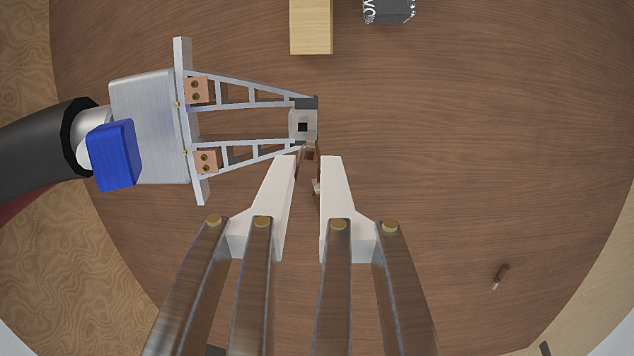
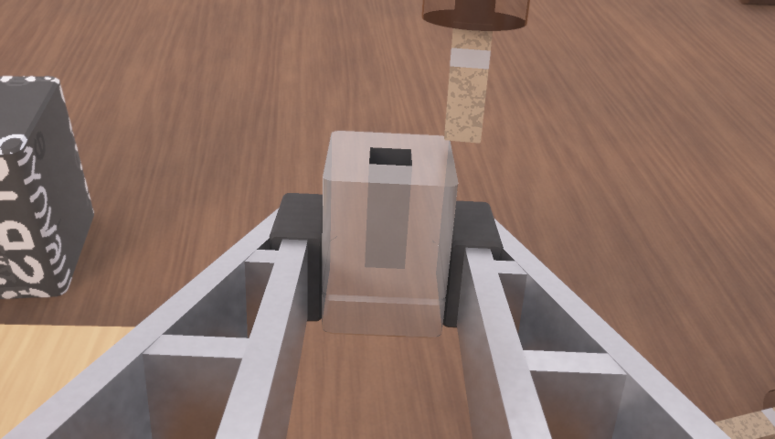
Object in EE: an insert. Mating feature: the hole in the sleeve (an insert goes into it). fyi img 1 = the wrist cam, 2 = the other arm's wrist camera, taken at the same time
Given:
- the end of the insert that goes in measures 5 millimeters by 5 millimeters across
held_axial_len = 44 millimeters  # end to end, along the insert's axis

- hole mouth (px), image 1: [302, 127]
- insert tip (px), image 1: [310, 144]
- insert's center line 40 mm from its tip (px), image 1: [307, 172]
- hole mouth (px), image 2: [390, 156]
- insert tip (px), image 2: [463, 135]
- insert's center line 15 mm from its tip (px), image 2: [473, 27]
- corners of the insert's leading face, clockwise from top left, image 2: [446, 127], [481, 130], [480, 143], [444, 140]
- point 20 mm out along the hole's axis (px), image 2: [399, 4]
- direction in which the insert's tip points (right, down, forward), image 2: [-0.04, 0.88, 0.48]
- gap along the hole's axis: 2 mm
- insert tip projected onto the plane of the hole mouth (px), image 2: [461, 146]
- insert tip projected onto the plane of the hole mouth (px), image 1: [310, 143]
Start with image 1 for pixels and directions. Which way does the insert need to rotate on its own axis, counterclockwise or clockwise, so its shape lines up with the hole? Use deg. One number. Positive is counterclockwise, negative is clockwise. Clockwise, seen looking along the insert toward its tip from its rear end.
+8
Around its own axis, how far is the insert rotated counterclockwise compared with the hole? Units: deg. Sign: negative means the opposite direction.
-8
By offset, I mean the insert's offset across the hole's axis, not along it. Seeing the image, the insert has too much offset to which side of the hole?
The right
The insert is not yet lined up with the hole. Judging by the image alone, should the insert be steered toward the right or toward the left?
Toward the left
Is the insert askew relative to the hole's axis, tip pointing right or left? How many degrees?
right, 1 deg
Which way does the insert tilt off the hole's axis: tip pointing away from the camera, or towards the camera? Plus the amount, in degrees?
away, 1 deg
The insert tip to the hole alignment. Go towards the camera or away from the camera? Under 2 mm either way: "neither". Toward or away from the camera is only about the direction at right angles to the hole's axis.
towards
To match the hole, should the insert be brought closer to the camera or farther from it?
Closer
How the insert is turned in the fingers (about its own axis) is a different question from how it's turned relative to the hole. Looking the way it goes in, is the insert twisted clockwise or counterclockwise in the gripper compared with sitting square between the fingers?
It's twisted clockwise in the gripper.
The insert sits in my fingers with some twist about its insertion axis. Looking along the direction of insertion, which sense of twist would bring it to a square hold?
Counterclockwise
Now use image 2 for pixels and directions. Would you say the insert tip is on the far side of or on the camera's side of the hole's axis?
far side
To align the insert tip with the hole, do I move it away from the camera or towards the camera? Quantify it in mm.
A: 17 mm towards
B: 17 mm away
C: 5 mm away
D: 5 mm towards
D
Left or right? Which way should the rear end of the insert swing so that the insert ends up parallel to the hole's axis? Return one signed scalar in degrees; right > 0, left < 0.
+1
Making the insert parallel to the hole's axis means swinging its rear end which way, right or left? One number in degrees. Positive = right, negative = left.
+1
